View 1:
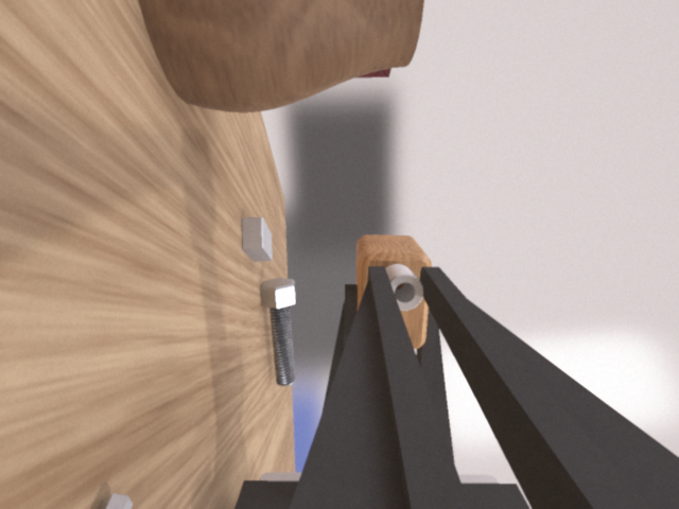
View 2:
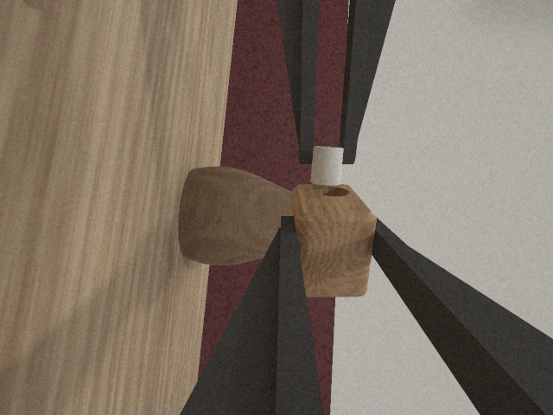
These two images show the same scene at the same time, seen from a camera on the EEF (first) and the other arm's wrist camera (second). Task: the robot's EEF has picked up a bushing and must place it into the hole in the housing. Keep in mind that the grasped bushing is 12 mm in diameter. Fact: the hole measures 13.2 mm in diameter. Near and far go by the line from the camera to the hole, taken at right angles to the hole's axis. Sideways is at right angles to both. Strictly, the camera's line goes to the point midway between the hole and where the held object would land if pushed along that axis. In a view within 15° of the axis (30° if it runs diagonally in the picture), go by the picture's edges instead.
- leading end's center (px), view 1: (396, 280)
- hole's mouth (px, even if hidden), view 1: (401, 288)
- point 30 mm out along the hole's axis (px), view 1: (418, 329)
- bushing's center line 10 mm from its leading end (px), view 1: (402, 288)
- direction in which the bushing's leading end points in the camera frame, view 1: [-0.03, -0.20, 0.98]
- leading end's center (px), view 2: (325, 182)
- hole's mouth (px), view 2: (332, 191)
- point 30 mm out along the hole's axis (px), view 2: (337, 111)
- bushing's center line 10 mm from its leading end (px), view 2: (327, 158)
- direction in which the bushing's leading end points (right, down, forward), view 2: [-0.04, 0.97, 0.26]
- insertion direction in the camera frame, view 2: [0.00, 0.93, 0.36]
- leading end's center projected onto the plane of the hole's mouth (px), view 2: (325, 188)
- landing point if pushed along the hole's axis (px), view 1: (395, 278)
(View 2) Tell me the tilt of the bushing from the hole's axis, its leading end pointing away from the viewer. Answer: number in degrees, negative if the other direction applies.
-6
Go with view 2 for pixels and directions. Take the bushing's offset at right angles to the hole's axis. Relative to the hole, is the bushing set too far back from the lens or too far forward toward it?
Too far back from the lens, 3.5 mm.
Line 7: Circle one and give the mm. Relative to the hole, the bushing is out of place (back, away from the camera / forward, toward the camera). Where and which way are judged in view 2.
Back, away from the camera, 3.5 mm
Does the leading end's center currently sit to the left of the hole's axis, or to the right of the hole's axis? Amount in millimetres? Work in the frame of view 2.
left, 3.0 mm
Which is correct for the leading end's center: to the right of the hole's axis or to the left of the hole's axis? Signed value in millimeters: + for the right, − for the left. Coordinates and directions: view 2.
-3.0
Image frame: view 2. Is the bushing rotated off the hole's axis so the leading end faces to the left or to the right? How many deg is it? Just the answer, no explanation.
left, 1 degree
